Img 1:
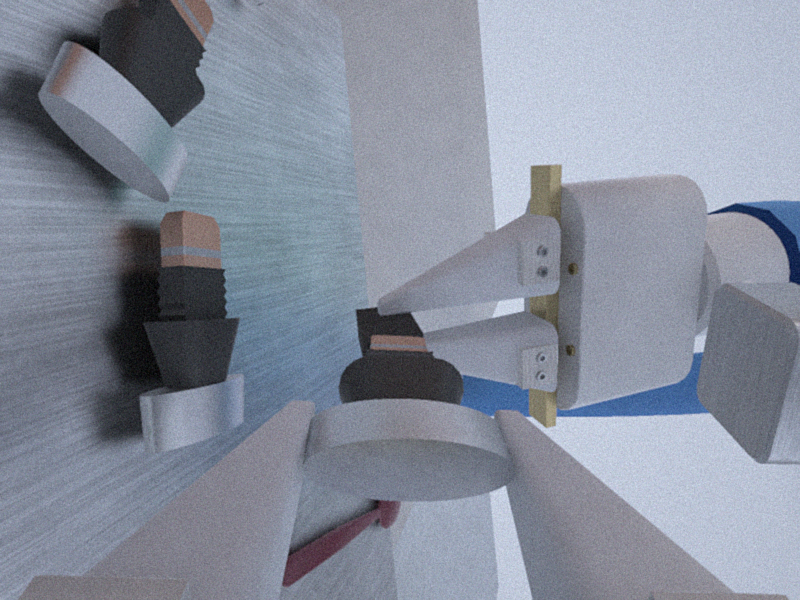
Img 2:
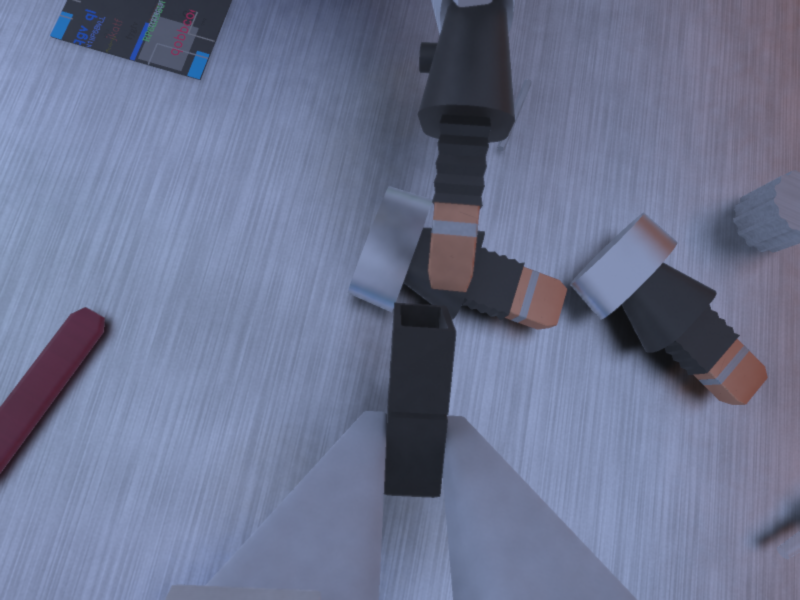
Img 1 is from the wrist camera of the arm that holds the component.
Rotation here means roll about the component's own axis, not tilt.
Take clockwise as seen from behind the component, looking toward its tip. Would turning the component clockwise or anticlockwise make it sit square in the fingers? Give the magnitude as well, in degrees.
0°

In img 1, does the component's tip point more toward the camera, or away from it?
away

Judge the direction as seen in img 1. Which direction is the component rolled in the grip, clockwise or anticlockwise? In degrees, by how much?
0°

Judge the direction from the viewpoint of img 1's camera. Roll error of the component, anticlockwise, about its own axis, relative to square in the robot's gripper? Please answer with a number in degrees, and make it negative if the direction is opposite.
0

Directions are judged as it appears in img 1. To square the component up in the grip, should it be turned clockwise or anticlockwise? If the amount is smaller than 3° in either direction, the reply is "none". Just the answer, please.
none
